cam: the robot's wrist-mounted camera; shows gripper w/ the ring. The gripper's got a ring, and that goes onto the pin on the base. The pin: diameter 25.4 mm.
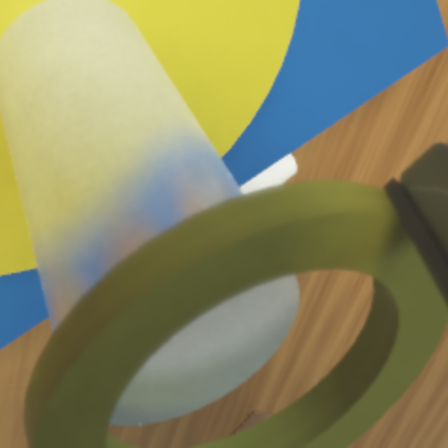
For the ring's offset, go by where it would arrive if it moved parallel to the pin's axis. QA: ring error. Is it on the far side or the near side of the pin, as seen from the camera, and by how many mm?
Far side, 2.0 mm
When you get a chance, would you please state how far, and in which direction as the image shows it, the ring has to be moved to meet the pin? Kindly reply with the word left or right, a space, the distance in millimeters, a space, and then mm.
left 4.5 mm
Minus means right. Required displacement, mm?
4.5 mm
